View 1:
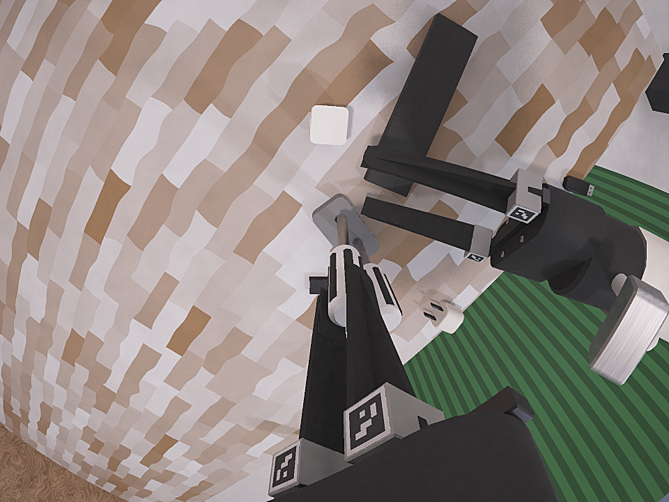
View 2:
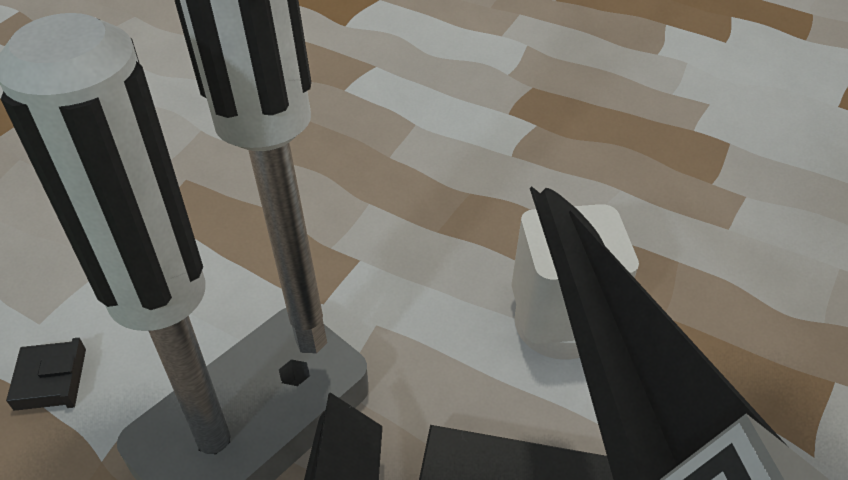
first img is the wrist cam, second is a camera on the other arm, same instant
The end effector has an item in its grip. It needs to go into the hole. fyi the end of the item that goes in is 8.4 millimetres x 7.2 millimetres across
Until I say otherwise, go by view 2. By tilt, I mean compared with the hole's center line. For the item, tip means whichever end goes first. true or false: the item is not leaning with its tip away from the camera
true
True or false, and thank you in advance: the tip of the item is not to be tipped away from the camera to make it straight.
False
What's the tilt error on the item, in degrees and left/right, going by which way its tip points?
1.8° right
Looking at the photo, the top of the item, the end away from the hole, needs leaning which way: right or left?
right
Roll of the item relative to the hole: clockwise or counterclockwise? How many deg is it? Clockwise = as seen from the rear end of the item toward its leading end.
counterclockwise, 7.3°
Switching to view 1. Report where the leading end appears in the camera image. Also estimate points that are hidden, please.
(342, 217)
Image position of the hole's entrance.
(339, 219)
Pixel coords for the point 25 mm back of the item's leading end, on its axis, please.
(342, 230)
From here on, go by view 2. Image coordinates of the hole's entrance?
(294, 372)
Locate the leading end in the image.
(311, 343)
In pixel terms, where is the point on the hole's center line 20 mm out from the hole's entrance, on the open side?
(285, 328)
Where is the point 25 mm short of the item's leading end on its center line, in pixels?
(296, 275)
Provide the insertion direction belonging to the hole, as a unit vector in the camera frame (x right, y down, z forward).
[-0.01, 0.68, 0.73]
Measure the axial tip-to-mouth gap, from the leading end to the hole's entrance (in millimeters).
13 mm
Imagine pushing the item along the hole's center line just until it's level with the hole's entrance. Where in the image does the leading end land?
(316, 370)
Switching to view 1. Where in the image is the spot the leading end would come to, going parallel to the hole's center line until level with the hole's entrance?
(340, 212)
